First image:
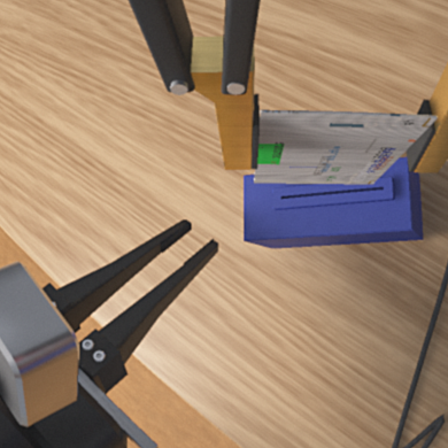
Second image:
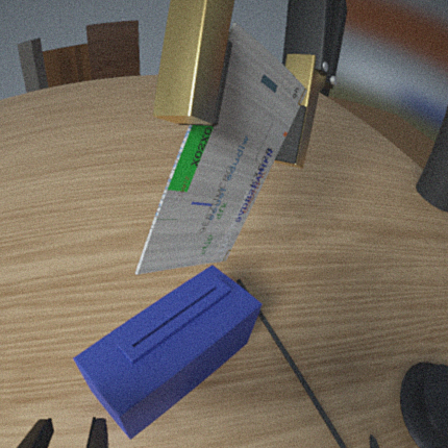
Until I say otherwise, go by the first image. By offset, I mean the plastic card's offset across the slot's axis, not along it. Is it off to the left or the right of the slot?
right
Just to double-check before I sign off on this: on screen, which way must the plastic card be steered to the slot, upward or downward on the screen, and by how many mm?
Upward, 2 mm
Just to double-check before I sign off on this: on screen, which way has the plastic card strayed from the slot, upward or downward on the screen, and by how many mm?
Downward, 2 mm
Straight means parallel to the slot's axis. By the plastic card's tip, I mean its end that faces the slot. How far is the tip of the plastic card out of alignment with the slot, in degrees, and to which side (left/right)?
26 degrees, left
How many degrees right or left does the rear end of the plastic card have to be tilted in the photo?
26° left.
